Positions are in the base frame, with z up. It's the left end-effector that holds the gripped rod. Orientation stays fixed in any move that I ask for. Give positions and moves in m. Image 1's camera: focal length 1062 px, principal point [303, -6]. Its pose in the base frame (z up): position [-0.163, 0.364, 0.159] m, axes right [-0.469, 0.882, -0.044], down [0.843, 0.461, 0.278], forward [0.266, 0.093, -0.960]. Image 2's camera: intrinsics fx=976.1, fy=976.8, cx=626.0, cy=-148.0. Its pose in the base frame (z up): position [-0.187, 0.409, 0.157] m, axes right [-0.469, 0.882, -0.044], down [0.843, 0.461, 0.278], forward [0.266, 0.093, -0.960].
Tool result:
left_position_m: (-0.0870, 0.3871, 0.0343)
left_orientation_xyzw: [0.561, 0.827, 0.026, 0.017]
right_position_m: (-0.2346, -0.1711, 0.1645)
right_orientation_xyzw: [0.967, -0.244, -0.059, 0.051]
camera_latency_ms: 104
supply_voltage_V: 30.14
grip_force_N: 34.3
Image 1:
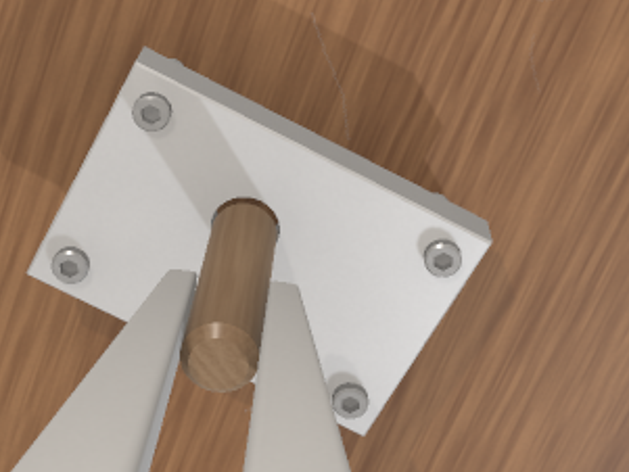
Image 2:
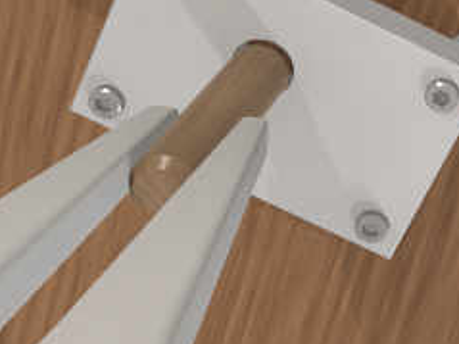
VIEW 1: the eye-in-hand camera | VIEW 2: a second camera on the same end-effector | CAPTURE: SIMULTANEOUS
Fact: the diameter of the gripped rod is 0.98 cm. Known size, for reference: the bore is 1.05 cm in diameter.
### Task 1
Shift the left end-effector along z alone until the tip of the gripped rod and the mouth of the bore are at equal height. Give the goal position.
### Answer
(-0.0870, 0.3871, 0.0341)
